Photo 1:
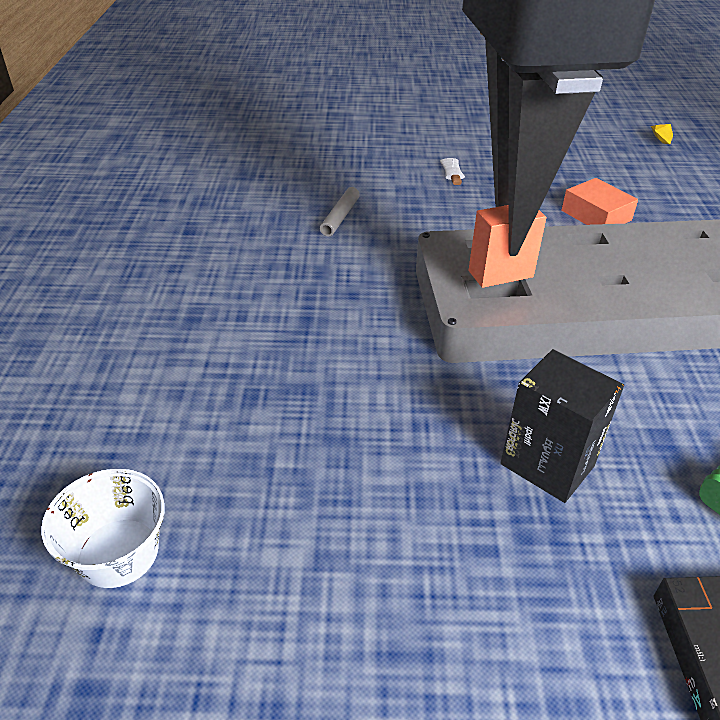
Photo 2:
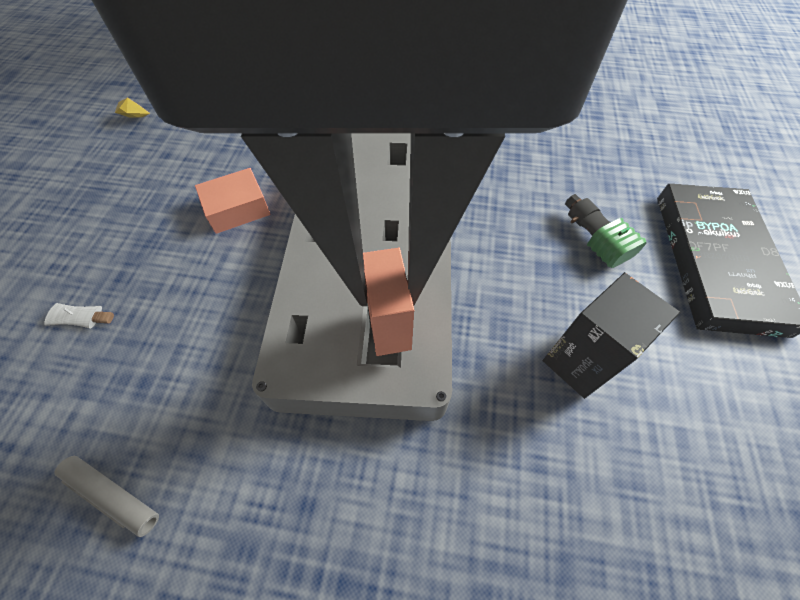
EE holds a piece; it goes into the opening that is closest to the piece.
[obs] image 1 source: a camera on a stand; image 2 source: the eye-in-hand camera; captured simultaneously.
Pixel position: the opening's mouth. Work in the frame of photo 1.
(496, 285)
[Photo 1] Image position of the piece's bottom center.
(500, 274)
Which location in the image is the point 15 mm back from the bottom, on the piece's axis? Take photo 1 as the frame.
(504, 252)
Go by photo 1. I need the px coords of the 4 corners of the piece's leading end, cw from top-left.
(468, 271), (518, 261), (533, 277), (481, 288)
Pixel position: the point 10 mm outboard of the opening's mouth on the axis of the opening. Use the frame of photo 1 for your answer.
(498, 271)
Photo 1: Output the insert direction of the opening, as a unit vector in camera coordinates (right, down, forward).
[-0.01, 0.74, 0.67]
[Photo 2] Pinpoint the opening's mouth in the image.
(381, 333)
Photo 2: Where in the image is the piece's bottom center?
(388, 324)
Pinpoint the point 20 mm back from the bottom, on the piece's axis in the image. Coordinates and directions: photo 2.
(387, 304)
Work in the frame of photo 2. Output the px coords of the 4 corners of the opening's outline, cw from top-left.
(367, 305), (400, 306), (397, 364), (360, 362)
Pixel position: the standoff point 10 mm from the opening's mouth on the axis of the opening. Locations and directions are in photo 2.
(380, 324)
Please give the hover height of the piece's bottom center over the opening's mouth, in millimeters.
11
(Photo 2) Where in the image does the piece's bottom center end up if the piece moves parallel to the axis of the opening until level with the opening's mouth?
(389, 333)
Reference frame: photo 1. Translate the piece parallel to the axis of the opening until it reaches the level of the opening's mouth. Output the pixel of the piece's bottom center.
(498, 289)
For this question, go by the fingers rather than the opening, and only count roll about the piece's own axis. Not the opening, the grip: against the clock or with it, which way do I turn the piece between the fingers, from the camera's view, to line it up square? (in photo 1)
with
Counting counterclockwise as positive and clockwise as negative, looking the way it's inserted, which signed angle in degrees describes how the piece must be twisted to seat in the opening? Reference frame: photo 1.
-13.7°
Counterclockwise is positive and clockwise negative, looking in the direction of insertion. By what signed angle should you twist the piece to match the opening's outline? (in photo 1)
-13.7°
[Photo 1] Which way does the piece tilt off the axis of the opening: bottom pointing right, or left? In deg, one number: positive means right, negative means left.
0.0
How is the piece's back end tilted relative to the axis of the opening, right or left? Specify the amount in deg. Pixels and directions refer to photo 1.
0.0 degrees
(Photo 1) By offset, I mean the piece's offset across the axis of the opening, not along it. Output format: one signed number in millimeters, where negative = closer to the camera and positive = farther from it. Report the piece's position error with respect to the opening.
-4
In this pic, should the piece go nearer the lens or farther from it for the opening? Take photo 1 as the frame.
Farther
